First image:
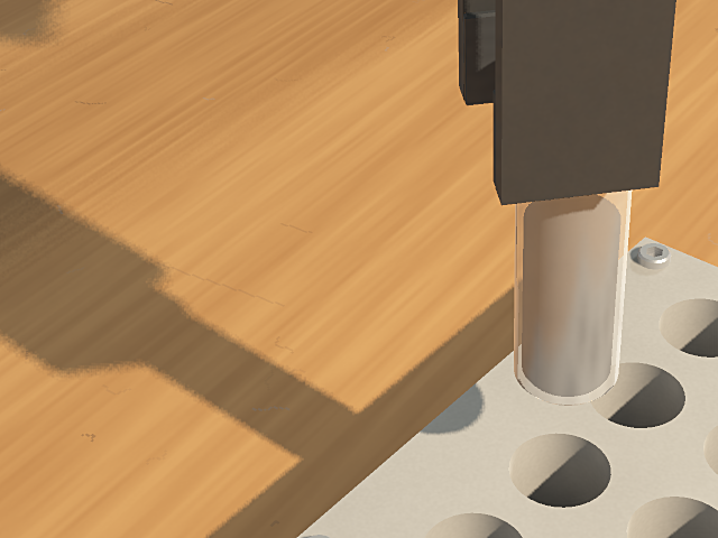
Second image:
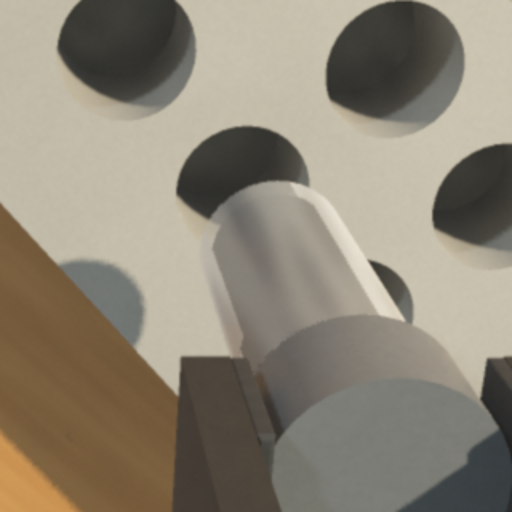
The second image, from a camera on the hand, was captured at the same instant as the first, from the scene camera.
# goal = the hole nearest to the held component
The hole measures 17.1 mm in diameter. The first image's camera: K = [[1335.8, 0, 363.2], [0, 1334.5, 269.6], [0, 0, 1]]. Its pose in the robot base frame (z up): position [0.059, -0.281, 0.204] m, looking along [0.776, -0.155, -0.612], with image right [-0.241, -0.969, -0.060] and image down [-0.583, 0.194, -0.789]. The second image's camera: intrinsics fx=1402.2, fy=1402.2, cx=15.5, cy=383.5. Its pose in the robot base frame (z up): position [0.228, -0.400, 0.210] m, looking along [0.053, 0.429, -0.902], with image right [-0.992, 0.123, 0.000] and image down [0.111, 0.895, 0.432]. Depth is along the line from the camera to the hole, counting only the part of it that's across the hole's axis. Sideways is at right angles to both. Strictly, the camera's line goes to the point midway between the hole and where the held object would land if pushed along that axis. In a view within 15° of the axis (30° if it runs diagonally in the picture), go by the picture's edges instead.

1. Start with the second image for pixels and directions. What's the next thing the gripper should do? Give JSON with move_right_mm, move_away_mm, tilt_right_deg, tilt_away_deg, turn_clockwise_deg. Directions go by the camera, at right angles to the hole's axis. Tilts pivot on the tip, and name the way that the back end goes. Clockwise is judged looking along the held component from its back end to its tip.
{"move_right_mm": -0.1, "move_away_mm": 0.2, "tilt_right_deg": 0, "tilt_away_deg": 0, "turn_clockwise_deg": 0}
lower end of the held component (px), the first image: [565, 373]
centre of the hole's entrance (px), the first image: [559, 469]
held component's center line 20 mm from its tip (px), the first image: [569, 274]
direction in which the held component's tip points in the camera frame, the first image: [0.06, 0.79, 0.61]
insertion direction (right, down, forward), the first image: [0.06, 0.79, 0.61]
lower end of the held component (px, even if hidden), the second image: [270, 248]
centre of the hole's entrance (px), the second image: [242, 191]
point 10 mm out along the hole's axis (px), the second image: [254, 216]
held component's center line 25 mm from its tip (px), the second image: [312, 337]
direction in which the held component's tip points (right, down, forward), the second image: [0.00, -0.43, 0.90]
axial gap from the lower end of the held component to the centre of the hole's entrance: 21.8 mm
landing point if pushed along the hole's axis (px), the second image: [242, 189]
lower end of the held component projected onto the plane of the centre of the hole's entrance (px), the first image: [561, 469]
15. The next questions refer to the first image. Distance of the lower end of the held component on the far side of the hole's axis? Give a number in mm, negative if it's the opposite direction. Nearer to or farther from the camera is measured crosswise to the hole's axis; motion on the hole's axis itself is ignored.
0.1
